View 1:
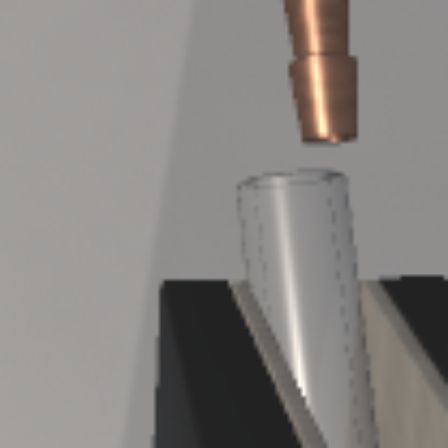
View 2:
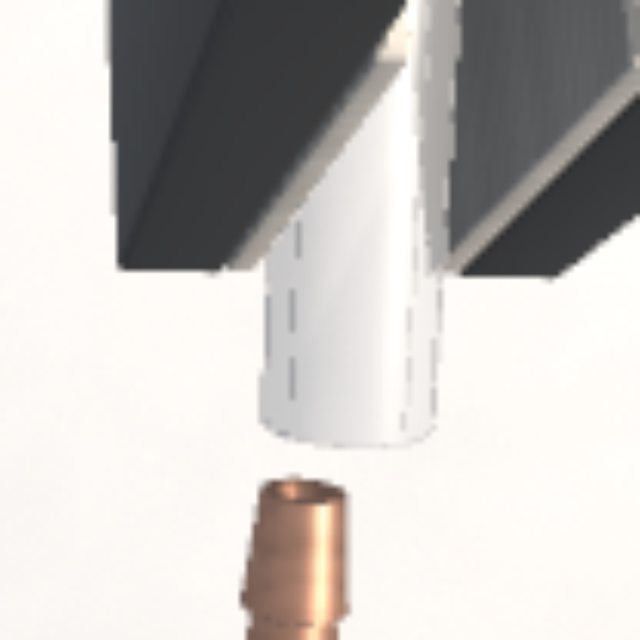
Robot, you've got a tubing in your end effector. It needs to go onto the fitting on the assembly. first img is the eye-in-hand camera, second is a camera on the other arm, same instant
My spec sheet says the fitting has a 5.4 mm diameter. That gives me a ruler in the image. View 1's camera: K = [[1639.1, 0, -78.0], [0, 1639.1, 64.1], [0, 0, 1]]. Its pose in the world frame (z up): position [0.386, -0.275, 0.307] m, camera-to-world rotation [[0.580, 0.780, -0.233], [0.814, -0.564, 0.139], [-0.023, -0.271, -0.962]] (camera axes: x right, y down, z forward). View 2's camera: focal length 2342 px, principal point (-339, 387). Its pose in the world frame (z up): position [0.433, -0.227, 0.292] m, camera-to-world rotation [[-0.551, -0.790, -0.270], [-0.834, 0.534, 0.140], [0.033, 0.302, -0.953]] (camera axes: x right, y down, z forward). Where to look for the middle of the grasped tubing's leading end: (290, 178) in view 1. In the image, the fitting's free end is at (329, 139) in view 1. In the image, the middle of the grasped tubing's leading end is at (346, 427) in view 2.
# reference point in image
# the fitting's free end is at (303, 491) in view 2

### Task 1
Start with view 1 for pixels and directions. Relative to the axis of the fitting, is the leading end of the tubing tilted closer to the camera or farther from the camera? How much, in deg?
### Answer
closer, 1.0°
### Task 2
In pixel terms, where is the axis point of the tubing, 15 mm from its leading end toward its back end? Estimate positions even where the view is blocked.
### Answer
(312, 370)
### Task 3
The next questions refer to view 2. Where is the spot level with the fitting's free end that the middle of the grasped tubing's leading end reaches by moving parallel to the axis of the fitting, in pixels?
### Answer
(342, 475)
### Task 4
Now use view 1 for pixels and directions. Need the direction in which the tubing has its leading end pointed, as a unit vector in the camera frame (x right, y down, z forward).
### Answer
[-0.06, -0.97, 0.22]
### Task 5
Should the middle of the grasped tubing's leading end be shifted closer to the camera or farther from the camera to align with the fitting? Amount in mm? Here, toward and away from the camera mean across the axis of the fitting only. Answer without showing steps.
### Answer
closer, 1.8 mm
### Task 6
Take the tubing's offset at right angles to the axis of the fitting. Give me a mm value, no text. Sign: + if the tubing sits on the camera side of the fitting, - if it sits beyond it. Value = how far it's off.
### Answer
-1.8
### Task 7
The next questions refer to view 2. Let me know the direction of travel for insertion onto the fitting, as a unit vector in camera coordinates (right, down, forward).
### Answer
[0.00, 0.96, 0.27]
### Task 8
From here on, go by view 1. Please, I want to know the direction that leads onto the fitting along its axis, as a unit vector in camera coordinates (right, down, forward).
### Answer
[-0.03, -0.97, 0.24]
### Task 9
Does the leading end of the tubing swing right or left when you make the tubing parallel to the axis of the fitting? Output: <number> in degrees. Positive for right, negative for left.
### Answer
1.3
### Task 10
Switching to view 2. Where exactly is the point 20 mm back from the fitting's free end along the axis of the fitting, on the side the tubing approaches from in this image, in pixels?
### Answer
(333, 96)
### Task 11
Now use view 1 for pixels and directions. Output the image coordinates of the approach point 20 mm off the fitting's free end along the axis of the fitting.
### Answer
(354, 400)
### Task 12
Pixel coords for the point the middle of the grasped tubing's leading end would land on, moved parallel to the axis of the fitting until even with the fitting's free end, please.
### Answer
(287, 146)
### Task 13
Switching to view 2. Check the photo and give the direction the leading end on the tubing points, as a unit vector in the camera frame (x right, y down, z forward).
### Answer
[0.03, 0.97, 0.26]
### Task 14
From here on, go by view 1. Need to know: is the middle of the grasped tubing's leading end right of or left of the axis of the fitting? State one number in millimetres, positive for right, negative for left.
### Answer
-3.3
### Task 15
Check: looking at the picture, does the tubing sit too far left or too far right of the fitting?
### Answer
Too far left
